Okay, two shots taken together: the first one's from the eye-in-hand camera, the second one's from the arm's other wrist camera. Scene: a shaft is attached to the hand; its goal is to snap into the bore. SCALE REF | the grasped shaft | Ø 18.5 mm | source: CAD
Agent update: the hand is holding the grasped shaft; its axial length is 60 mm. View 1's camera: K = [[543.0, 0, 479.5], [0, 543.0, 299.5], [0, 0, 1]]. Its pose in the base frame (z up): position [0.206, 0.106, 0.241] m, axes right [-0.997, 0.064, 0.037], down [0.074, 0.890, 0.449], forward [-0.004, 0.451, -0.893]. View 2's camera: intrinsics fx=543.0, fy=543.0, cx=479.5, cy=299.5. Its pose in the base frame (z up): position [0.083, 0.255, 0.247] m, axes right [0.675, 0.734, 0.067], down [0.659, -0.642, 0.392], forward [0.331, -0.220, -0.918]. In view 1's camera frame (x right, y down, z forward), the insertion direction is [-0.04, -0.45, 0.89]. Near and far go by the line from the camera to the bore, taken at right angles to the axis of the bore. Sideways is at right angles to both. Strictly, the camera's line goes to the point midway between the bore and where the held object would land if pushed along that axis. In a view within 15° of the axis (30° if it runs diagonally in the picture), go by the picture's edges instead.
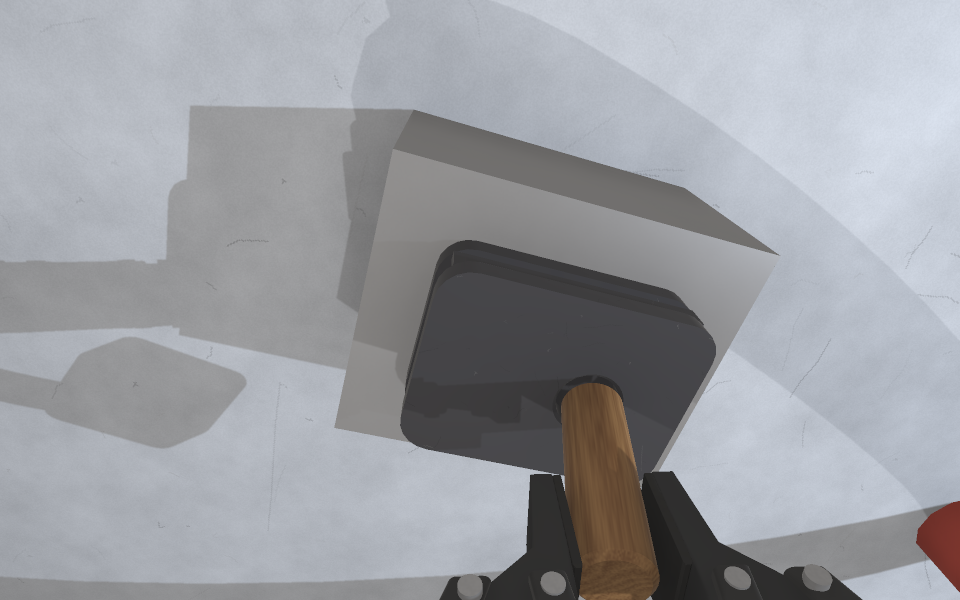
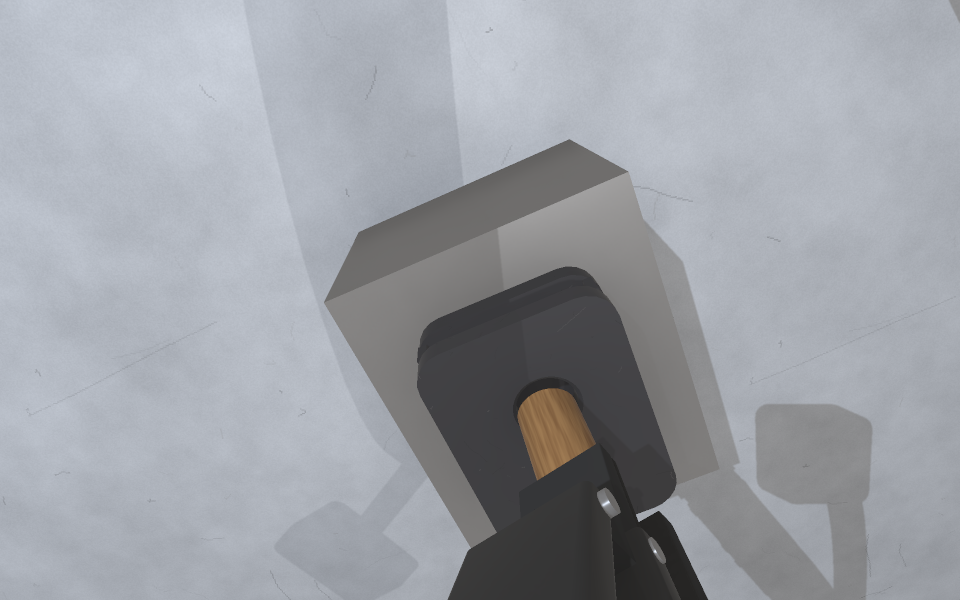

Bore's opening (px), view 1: (587, 404)
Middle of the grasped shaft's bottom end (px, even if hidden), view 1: (591, 404)
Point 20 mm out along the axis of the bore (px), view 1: (603, 449)
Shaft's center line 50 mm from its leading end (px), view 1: (609, 543)
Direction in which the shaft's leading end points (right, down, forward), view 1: [0.10, -0.45, 0.89]
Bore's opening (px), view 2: (548, 407)
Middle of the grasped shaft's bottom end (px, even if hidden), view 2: (546, 409)
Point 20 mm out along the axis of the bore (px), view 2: (561, 449)
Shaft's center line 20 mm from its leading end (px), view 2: (564, 457)
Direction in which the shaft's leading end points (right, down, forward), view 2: [-0.15, -0.48, 0.86]
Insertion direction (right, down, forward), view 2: [-0.07, -0.39, 0.92]
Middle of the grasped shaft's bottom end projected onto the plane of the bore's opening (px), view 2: (545, 406)
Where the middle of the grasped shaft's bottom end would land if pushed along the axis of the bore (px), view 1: (590, 402)
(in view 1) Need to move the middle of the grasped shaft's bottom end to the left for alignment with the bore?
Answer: Yes
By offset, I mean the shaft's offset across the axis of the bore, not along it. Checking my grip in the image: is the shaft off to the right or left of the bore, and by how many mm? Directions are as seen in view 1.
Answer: Right, 0.9 mm
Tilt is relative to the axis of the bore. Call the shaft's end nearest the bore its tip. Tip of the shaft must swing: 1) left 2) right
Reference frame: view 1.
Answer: 1
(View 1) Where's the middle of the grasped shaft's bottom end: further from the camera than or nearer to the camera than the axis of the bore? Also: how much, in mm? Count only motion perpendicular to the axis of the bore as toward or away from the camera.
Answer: Nearer, 0.3 mm
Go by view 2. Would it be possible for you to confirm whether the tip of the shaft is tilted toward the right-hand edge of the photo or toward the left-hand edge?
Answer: It is tilted toward the left-hand edge.
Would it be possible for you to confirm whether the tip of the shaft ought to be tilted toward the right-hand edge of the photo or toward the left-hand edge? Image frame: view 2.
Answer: It ought to be tilted toward the right-hand edge.
